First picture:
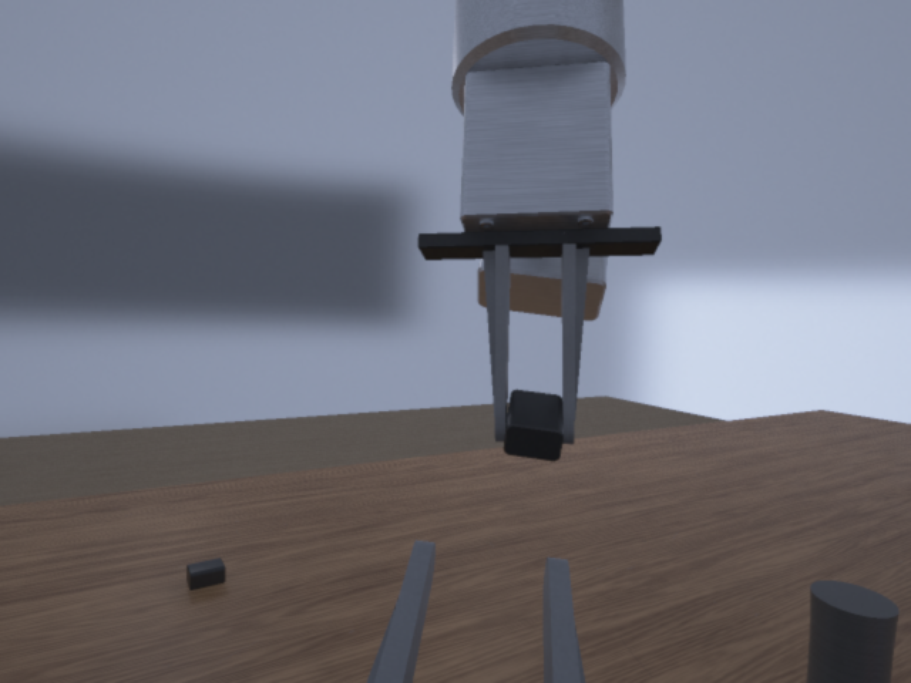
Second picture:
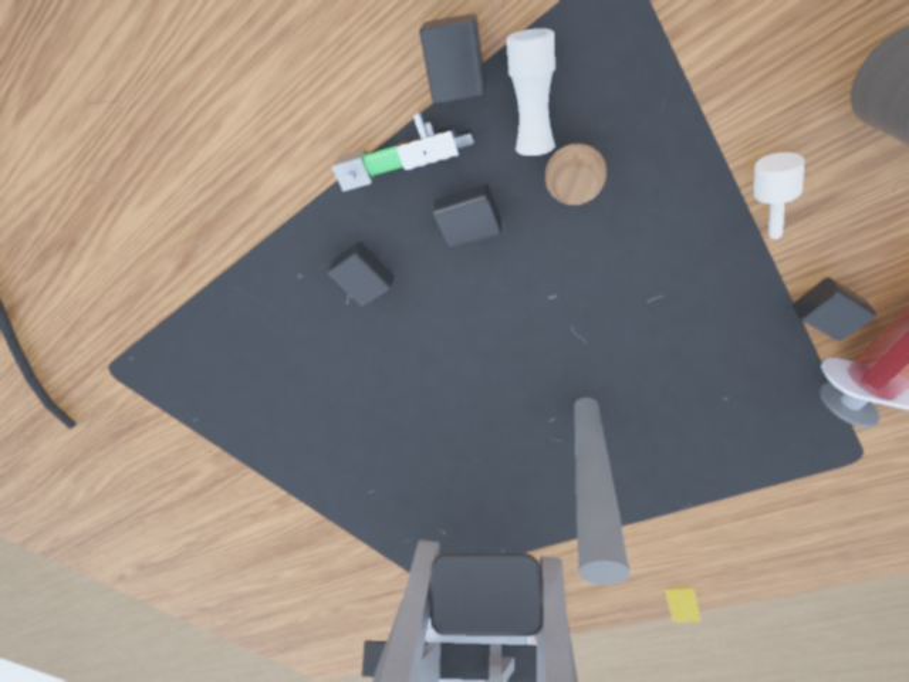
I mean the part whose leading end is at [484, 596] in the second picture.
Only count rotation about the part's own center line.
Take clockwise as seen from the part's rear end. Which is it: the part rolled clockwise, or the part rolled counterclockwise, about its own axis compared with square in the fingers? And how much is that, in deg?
Counterclockwise, 7°
